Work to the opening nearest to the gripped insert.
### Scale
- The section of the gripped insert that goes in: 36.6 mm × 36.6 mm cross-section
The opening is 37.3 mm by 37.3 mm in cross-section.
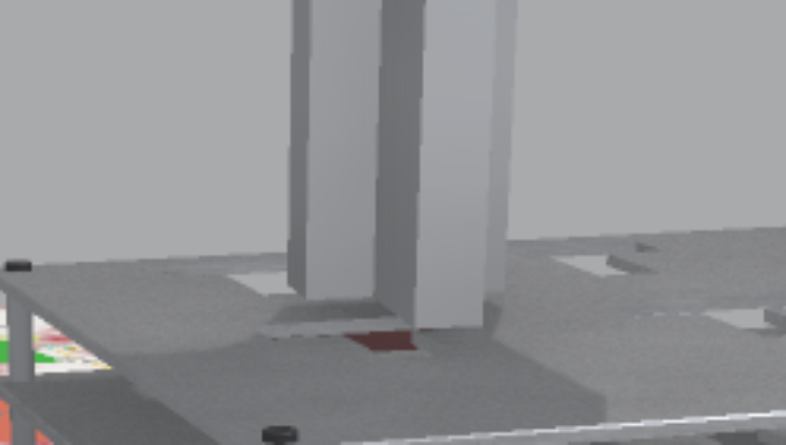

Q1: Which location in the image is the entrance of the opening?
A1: (388, 338)
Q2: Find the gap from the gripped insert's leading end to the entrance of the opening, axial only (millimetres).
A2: 2.3
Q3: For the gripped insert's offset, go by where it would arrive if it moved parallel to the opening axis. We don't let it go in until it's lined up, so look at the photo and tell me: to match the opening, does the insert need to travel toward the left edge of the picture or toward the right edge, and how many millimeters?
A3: Toward the left edge, 4.7 mm
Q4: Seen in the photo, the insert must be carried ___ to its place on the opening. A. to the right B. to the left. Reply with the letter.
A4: B
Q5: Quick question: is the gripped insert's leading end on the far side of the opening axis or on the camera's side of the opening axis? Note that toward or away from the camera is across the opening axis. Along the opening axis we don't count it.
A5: Far side
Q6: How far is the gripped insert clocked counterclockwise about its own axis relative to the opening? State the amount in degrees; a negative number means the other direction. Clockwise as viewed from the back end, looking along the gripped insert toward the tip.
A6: -3
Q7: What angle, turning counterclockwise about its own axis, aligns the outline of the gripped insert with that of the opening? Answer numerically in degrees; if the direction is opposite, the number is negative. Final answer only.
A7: 3
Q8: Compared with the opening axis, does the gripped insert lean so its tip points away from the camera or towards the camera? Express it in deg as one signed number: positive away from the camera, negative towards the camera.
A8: 3
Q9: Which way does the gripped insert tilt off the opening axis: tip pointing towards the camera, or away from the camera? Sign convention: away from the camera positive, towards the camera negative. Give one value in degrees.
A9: 3
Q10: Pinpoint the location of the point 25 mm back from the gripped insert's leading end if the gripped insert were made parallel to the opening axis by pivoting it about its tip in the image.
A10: (417, 157)
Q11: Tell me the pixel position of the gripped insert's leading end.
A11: (416, 303)
